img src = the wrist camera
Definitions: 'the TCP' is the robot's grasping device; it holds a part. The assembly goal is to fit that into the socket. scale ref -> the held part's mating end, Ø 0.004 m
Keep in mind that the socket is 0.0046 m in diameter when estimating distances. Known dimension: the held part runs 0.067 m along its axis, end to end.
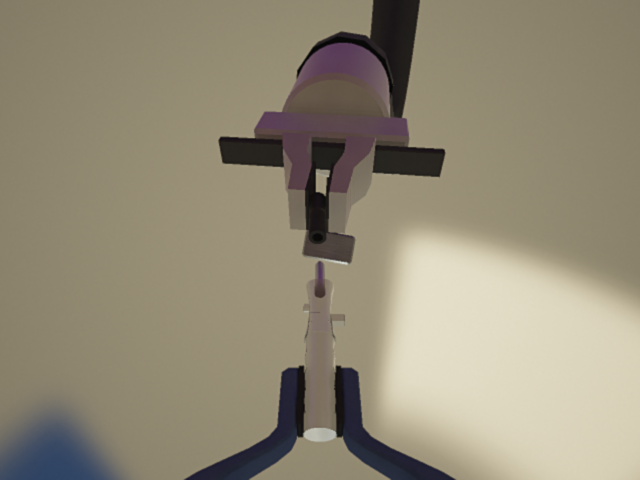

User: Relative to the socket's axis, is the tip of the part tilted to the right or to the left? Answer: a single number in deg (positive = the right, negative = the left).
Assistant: 0

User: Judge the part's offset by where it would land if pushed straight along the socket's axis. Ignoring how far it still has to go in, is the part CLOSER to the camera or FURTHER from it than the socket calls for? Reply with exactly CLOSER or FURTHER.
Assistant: FURTHER

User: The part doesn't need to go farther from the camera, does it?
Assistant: No, it doesn't.

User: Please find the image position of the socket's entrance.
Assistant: [317, 237]

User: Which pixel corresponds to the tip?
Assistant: [320, 262]

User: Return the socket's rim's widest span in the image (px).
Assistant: 11

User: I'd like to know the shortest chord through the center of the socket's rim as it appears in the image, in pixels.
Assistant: 8

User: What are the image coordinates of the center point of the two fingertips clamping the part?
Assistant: [320, 373]

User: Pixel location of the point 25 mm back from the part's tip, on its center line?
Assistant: [320, 311]

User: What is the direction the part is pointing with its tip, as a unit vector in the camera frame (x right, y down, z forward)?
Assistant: [0.00, -0.65, 0.76]

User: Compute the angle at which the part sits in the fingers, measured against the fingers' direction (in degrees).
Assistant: 0

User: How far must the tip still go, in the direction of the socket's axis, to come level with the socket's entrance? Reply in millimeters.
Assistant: 11.2 mm

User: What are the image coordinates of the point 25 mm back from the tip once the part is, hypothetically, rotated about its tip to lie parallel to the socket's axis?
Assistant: [319, 311]

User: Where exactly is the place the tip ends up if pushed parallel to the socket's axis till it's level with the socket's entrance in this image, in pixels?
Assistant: [320, 244]
